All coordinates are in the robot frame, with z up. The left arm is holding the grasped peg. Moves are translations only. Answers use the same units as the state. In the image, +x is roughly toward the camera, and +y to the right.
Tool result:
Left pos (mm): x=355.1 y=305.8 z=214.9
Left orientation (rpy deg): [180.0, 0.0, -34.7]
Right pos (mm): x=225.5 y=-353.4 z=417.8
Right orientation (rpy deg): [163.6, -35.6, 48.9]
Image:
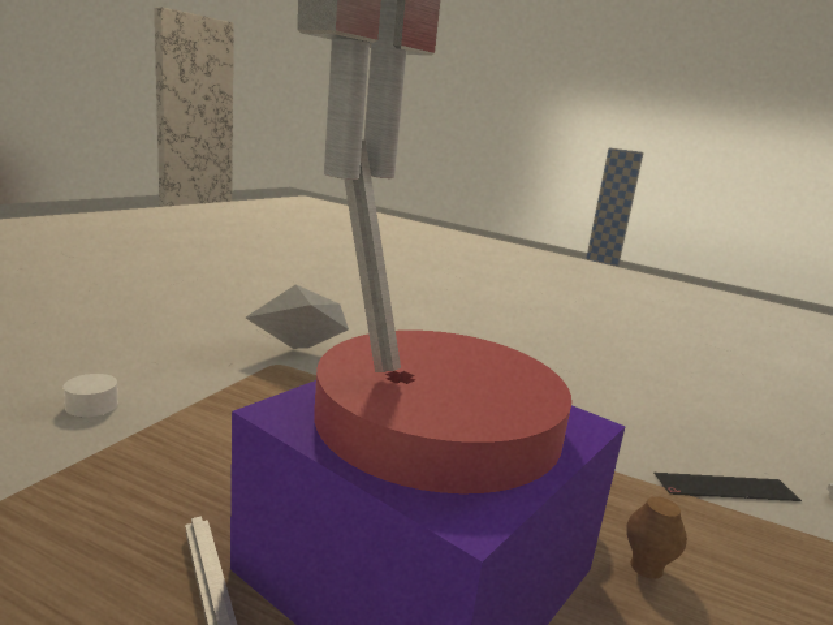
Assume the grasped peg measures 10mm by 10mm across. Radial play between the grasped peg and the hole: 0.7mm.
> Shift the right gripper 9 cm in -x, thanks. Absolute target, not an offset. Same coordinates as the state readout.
x=135.5 y=-353.4 z=417.8
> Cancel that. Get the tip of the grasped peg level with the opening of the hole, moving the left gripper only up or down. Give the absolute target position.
x=355.1 y=305.8 z=209.6
